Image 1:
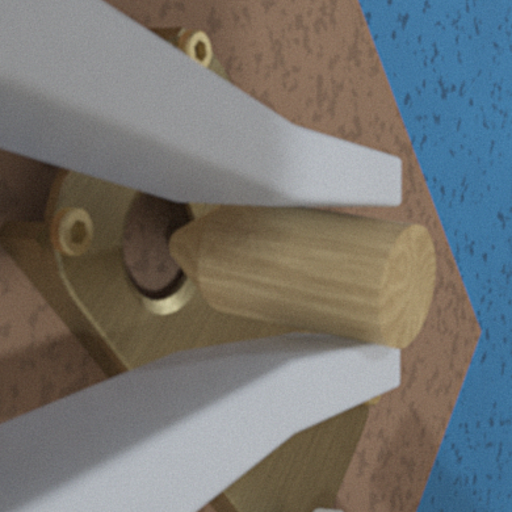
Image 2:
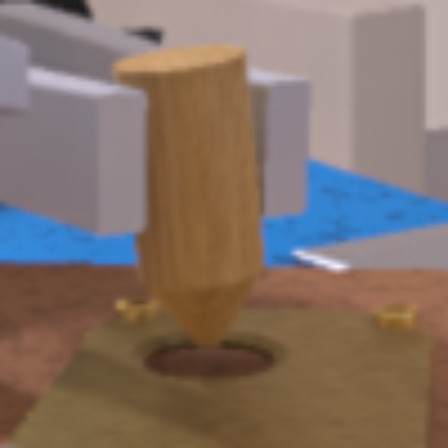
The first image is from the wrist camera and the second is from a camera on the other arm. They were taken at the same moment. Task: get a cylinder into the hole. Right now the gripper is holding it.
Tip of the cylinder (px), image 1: (177, 243)
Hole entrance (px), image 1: (167, 243)
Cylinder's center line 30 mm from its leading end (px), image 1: (348, 275)
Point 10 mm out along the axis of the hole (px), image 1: (221, 247)
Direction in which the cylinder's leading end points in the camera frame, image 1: [-0.88, -0.16, 0.44]
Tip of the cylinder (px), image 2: (208, 340)
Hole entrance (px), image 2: (209, 353)
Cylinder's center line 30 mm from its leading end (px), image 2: (186, 128)
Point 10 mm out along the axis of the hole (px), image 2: (207, 283)
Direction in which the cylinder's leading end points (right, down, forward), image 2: [0.14, 0.95, 0.28]
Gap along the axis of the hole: 2 mm
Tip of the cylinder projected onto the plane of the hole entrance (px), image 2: (209, 353)
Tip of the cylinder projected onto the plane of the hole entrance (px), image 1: (167, 243)

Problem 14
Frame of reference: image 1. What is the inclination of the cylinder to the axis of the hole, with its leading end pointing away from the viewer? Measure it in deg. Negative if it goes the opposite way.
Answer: 0

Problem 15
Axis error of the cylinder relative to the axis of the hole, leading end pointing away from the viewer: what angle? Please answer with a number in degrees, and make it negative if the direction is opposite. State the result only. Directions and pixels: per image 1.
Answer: 0

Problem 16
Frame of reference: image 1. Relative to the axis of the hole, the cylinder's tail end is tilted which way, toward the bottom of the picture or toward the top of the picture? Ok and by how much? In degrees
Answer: Down, 5°

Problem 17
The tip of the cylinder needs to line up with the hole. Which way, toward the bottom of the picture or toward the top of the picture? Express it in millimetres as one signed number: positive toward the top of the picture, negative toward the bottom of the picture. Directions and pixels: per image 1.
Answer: 0

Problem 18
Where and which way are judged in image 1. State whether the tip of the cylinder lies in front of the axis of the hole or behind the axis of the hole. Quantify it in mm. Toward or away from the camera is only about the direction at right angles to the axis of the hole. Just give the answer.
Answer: 0 mm
